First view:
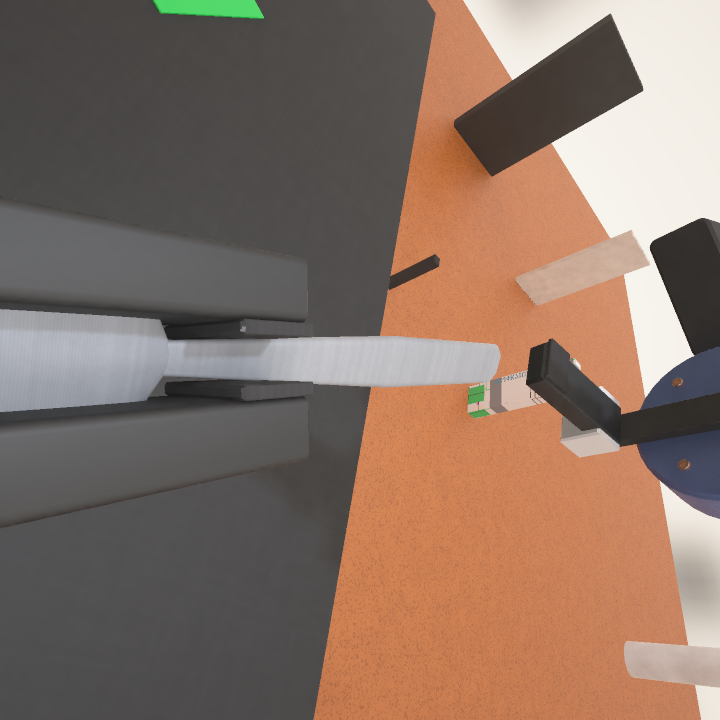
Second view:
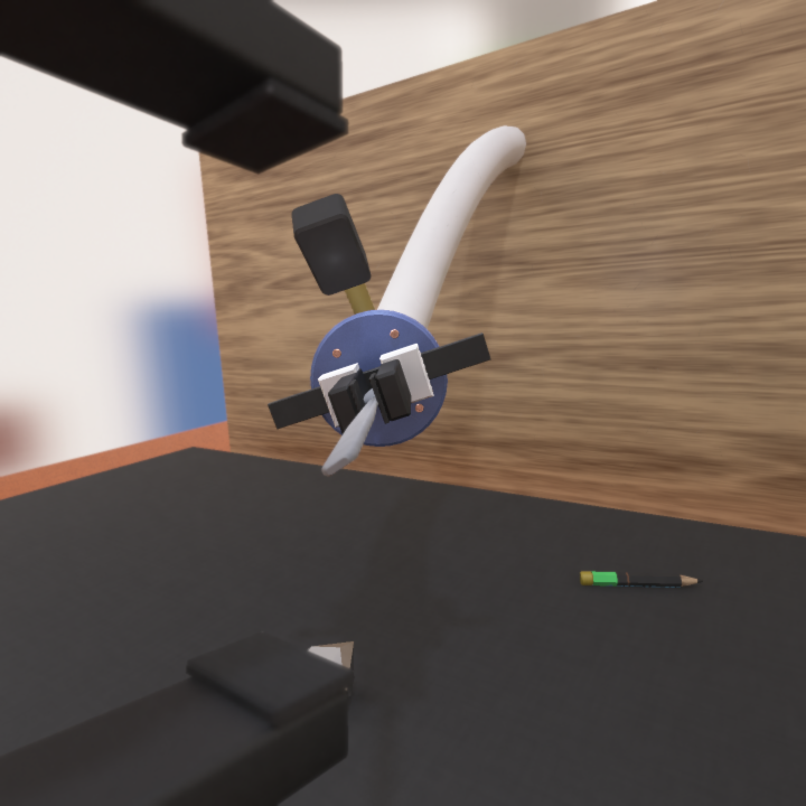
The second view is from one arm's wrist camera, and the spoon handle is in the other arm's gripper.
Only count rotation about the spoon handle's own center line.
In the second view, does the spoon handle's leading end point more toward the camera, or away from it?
toward

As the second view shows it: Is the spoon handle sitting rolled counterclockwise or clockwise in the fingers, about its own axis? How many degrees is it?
counterclockwise, 16 degrees
